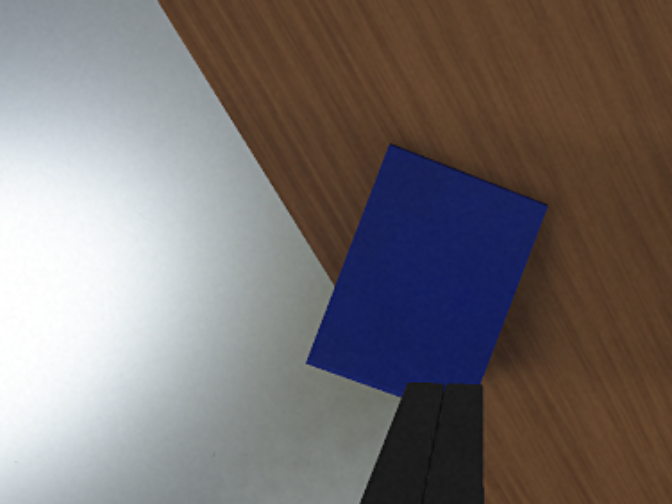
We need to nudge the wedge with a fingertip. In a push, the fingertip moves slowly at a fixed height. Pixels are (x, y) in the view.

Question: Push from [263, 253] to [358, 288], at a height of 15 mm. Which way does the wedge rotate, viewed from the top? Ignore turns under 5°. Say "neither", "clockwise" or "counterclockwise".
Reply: neither

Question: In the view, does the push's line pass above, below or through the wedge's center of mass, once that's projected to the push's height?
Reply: Through it

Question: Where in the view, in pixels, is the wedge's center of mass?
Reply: [420, 303]
